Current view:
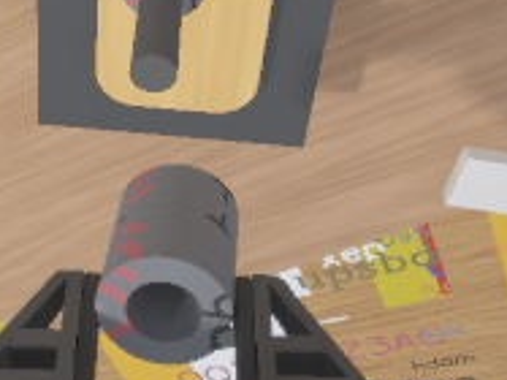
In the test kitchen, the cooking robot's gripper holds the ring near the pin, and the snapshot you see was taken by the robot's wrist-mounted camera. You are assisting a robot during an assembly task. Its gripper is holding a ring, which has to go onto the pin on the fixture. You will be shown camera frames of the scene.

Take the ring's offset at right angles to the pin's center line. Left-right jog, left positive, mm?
6.3 mm
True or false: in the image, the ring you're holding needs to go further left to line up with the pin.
True
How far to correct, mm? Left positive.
6.3 mm
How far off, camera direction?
2.8 mm too close to the camera.
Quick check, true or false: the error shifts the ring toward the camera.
True
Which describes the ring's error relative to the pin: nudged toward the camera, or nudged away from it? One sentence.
It's nudged toward the camera.
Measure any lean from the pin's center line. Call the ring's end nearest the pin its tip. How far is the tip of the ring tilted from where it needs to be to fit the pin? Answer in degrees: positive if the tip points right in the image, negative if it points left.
+4°
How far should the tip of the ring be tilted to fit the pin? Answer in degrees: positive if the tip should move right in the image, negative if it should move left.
-4°
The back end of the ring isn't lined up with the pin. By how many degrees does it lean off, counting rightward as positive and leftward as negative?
-4°
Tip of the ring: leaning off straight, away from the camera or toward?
Away
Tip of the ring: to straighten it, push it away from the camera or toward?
Toward
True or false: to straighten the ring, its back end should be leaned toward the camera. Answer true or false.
false
